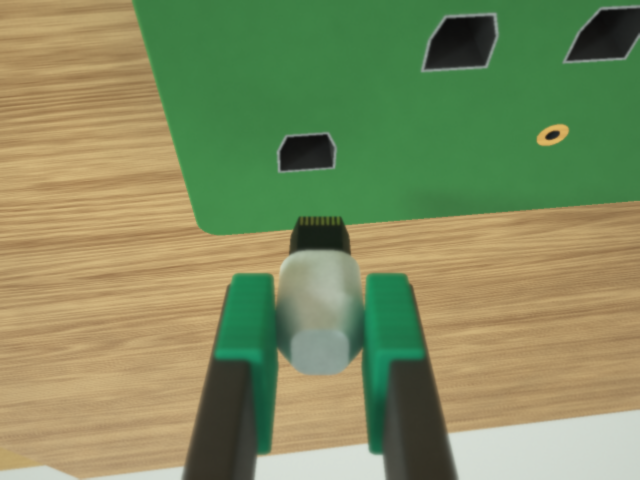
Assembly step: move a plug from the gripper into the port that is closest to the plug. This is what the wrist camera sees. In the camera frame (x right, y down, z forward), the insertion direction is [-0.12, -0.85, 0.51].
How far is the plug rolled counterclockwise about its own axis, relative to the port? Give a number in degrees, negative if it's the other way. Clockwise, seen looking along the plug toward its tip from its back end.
0
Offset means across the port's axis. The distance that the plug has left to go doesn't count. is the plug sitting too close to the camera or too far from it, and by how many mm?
too far from the camera, 1.0 mm
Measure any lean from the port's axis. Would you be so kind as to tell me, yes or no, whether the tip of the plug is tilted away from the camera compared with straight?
Yes
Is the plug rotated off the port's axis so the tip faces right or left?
Right
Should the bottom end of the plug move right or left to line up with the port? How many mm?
Left, 0.3 mm
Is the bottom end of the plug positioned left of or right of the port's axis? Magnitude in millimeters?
Right, 0.3 mm
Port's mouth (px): [306, 152]
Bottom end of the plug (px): [319, 239]
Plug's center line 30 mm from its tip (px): [319, 326]
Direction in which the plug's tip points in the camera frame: [0.00, -0.52, 0.85]
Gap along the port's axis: 24.8 mm
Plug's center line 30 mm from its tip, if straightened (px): [337, 367]
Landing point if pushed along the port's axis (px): [308, 155]
